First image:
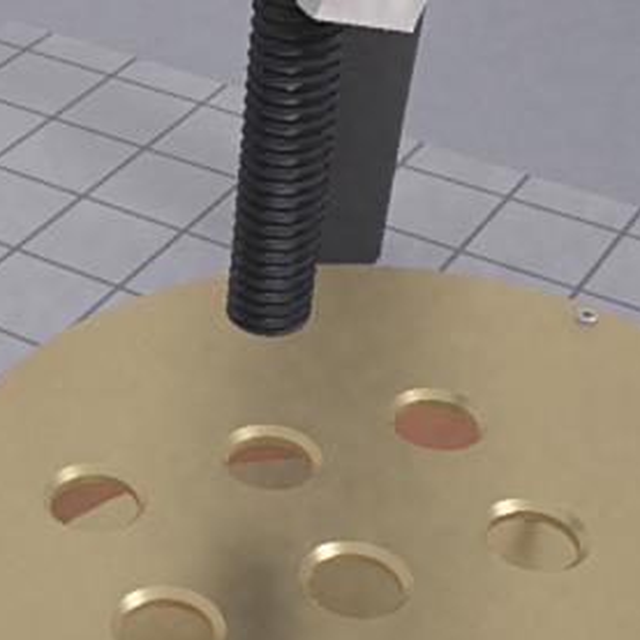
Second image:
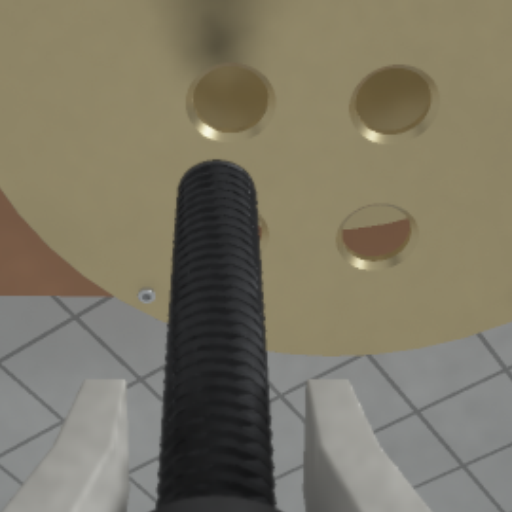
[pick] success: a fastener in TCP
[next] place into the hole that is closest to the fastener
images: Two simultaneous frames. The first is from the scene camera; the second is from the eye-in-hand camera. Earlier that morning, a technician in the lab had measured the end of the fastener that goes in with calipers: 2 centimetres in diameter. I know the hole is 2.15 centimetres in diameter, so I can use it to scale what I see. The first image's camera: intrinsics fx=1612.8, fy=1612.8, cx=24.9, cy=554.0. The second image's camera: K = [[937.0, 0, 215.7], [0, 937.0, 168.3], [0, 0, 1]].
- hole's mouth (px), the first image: (270, 456)
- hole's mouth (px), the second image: (230, 103)
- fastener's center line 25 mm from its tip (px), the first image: (277, 219)
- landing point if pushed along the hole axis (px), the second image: (216, 112)
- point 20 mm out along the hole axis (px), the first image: (278, 391)
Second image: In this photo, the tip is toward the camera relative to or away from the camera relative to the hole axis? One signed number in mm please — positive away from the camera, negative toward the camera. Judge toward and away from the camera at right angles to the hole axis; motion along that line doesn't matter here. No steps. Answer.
2.9
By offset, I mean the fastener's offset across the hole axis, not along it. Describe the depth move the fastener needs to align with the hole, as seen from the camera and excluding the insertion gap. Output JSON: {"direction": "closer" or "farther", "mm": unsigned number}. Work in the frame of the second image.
{"direction": "closer", "mm": 2.9}
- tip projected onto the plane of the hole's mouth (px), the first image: (252, 449)
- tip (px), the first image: (267, 314)
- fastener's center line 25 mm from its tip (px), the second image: (216, 253)
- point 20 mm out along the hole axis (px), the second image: (231, 139)
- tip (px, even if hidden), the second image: (216, 191)
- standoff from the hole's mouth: 40.3 mm
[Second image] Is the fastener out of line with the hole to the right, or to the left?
left
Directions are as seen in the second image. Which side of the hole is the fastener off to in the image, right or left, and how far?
Left, 4.1 mm
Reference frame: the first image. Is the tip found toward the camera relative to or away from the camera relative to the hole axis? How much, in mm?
2.0 mm away
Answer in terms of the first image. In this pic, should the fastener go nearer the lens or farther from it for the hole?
Nearer
